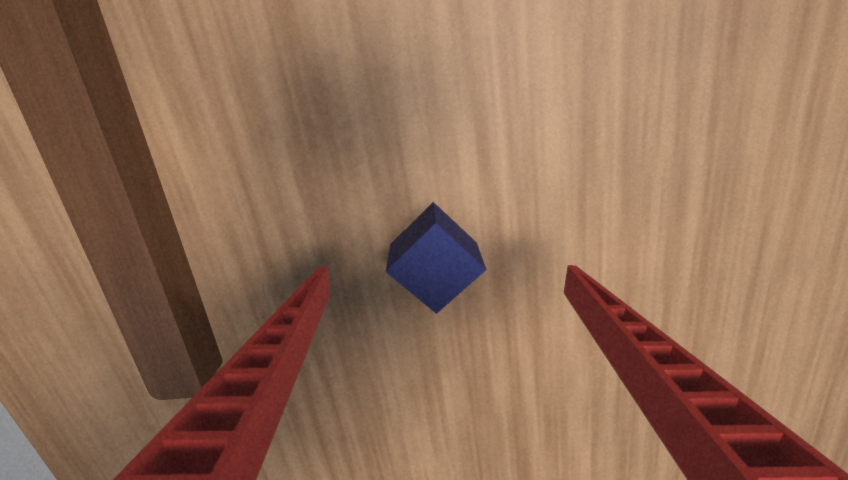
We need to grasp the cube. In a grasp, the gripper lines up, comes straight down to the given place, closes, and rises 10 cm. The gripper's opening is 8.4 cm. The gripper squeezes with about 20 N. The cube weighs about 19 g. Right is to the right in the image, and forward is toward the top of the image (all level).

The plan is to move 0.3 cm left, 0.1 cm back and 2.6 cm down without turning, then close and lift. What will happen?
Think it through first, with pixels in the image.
Open fingertips: (336, 252) and (537, 251)
Their height above the table: 1.2 cm
Way in: clear.
The fingers overlap it by 1.5 cm from their tips.
Width at the pads: 3.8 cm
Once gripped, the pads press on it head-on.
Weight: about 19 g
Center of mass: (434, 256), 0.1 cm horizontally from the middle of where it's gripped
The pads can hold that.
Answer: It's held firmly, and lifts cleanly.

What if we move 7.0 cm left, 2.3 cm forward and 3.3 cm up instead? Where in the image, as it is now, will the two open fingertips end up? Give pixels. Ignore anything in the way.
(13, 265) and (348, 262)

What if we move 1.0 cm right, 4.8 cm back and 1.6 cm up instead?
(359, 420) and (590, 417)

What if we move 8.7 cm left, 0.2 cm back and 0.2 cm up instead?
(76, 289) and (319, 288)

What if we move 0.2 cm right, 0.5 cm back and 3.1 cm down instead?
(348, 256) and (542, 255)

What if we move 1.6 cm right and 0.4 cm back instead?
(375, 289) and (609, 287)

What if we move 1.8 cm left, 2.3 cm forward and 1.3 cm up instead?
(252, 235) and (530, 233)

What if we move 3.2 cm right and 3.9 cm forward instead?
(418, 170) and (681, 169)
